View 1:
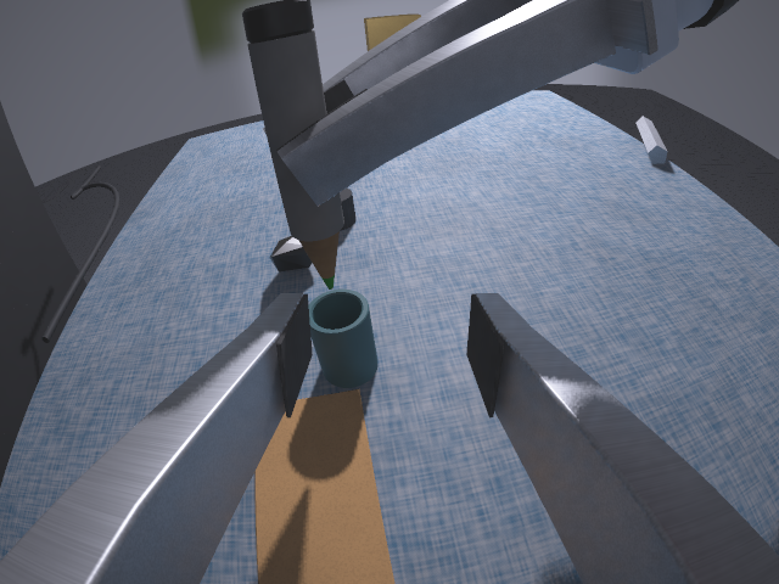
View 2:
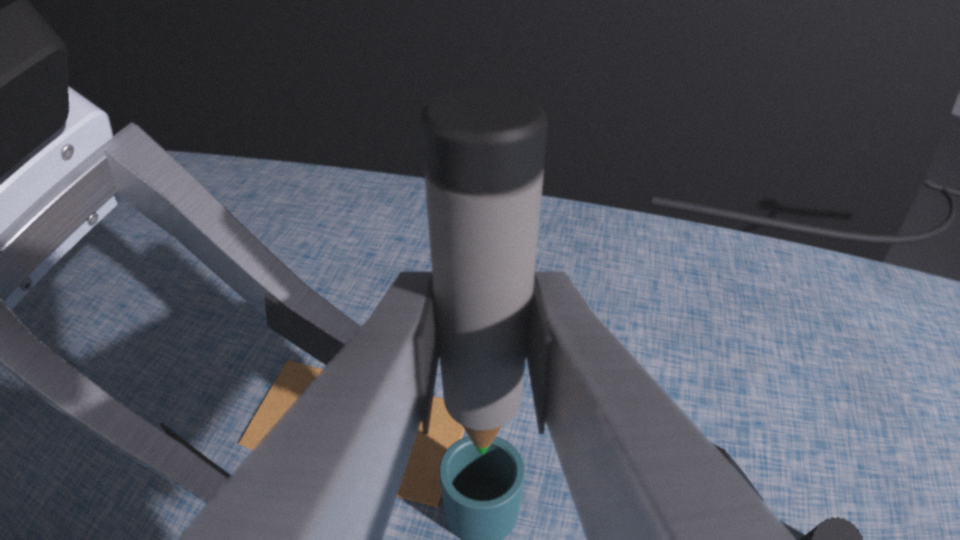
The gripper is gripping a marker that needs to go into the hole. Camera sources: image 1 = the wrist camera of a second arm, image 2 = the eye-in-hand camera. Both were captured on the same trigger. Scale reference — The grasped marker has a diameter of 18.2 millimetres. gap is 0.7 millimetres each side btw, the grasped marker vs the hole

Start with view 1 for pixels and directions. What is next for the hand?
It's lined up and straight, so push it straight in.
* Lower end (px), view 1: [330, 288]
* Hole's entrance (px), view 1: [336, 309]
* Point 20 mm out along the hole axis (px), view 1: [326, 269]
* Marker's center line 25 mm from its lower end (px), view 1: [318, 230]
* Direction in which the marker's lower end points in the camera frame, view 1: [0.08, 0.75, 0.66]
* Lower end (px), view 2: [482, 451]
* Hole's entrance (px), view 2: [481, 469]
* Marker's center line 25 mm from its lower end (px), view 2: [482, 401]
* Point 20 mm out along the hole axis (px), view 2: [482, 435]
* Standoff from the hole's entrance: 11.2 mm
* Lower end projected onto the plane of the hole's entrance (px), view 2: [481, 469]
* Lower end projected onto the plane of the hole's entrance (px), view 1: [336, 310]
